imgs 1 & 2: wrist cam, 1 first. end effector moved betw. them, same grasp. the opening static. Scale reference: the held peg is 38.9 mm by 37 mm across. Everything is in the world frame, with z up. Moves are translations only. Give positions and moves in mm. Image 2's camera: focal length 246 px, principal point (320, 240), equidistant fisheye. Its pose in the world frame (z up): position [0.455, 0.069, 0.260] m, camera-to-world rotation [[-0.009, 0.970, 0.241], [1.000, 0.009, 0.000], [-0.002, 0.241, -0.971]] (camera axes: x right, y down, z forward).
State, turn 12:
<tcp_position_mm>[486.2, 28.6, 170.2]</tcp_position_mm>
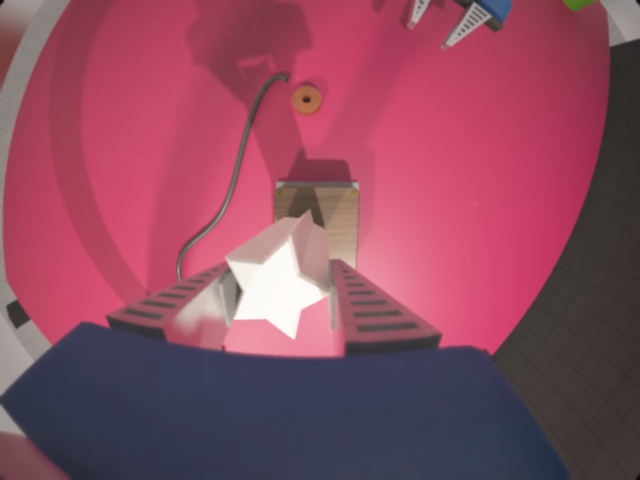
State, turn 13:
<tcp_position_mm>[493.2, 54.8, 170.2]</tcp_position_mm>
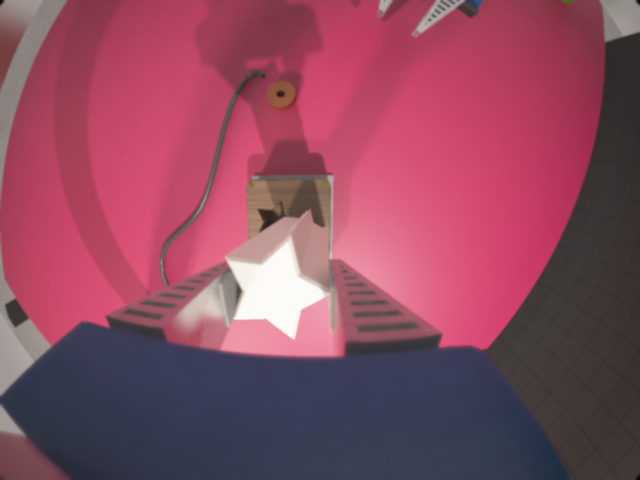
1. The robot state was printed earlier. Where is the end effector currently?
[493.2, 54.8, 170.2]
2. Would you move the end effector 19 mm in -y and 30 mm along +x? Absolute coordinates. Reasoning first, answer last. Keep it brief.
Now at [493.2, 54.8, 170.2]
Move by [30.0, -19.0, 0.0]
x: 493.2 + 30.0 = 523.2
y: 54.8 - 19.0 = 35.8
z: 170.2 + 0.0 = 170.2
Answer: [523.2, 35.8, 170.2]
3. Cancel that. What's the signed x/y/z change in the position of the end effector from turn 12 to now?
[7.0, 26.2, 0.0]
